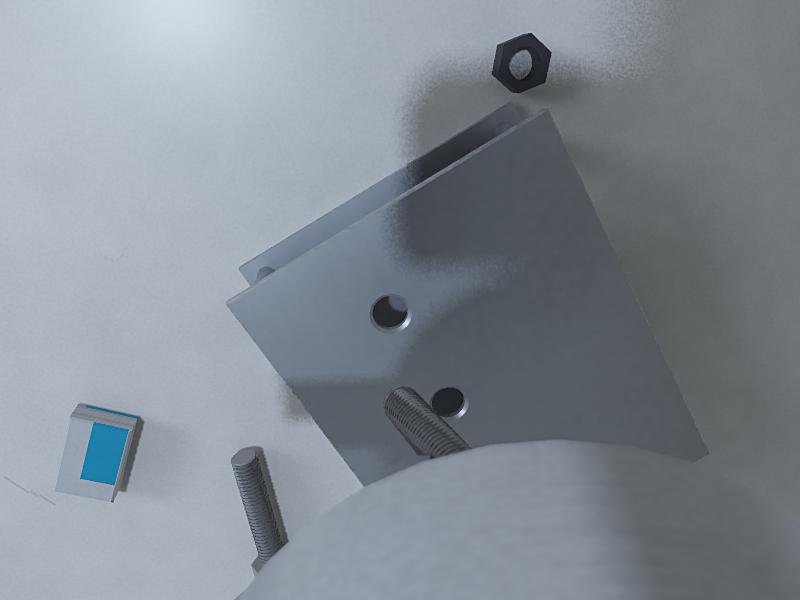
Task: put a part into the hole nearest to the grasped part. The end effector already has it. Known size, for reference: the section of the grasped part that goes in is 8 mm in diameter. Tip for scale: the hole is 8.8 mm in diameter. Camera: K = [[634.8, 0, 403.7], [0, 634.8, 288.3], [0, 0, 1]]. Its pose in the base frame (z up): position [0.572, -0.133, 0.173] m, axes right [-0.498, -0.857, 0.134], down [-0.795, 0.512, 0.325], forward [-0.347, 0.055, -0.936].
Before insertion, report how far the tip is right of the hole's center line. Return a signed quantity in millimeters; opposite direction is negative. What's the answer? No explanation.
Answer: -3.4

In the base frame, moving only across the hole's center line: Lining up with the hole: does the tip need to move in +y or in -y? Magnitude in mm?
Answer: -y, 6.0 mm

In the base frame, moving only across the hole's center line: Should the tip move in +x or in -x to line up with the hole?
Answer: +x

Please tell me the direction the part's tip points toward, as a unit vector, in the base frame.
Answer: [-0.03, 0.23, -0.97]

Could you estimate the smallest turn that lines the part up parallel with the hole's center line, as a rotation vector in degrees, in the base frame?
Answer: [-13, -2, 0]

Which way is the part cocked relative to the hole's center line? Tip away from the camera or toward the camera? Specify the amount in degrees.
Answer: away, 5°

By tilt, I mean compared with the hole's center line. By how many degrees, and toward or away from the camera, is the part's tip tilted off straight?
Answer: 5 degrees, away from the camera.

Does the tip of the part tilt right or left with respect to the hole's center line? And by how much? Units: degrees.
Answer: left, 12°

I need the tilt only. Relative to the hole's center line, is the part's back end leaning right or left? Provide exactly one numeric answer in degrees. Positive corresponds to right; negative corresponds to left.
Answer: 12

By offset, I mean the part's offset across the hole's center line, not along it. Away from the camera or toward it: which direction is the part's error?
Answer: Away from the camera.

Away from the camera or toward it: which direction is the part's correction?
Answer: Toward the camera.

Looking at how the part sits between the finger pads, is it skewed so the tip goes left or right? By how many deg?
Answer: left, 18°

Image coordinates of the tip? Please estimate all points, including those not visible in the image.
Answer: [400, 402]

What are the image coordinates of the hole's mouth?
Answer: [390, 314]

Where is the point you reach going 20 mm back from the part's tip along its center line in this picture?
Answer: [433, 440]

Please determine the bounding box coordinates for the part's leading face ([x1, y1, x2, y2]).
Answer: [383, 385, 417, 419]

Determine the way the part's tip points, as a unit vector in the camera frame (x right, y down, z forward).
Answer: [-0.31, -0.18, 0.93]

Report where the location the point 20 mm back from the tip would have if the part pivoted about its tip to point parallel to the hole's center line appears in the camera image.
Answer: [414, 456]

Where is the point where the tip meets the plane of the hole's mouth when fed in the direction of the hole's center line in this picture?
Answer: [387, 352]

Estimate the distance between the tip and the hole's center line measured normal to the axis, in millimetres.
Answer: 10.4 mm
